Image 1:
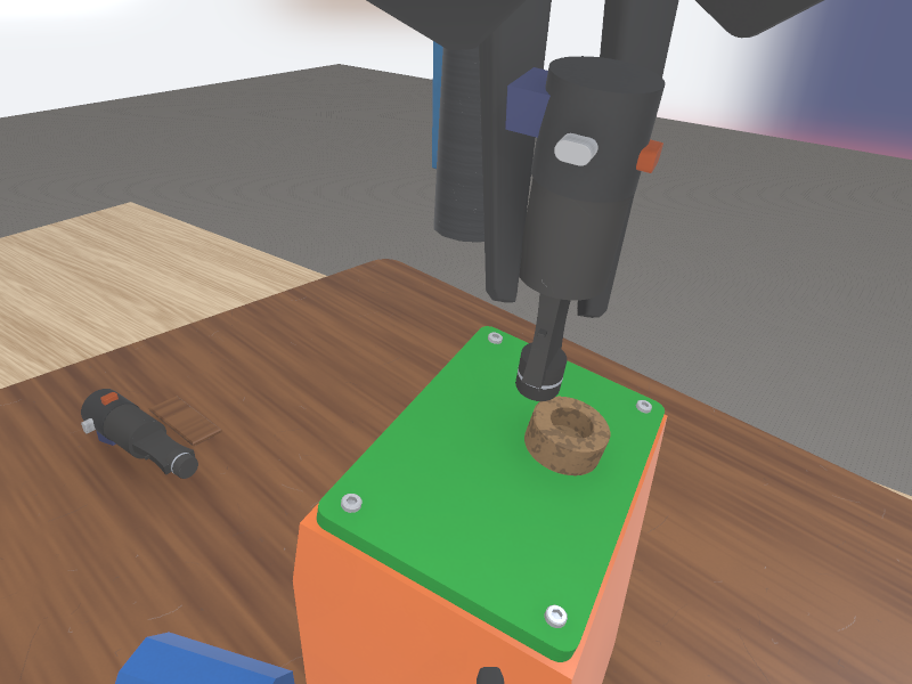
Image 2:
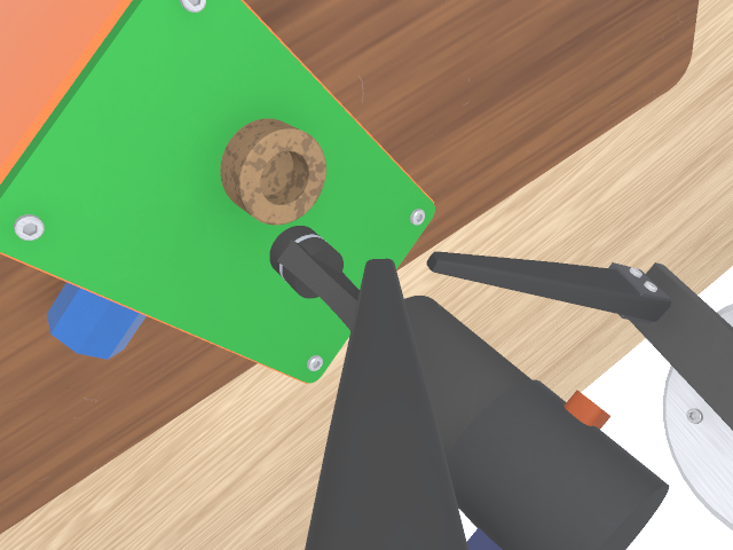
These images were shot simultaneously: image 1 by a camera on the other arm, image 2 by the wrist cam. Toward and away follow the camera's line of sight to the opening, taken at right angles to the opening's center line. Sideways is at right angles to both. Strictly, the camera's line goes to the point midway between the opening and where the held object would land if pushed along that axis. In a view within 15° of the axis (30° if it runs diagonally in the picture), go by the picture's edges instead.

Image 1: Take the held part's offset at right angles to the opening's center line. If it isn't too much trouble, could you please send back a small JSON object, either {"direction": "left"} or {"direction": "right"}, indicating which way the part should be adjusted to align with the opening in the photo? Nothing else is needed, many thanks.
{"direction": "right"}
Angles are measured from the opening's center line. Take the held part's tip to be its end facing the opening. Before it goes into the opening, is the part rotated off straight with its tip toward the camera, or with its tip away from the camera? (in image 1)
It's rotated with its tip away from the camera.
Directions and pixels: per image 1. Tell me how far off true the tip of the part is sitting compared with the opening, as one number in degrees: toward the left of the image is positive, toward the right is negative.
-5.6°
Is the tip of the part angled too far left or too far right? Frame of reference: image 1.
Too far right
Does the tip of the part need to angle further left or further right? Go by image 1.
Further left
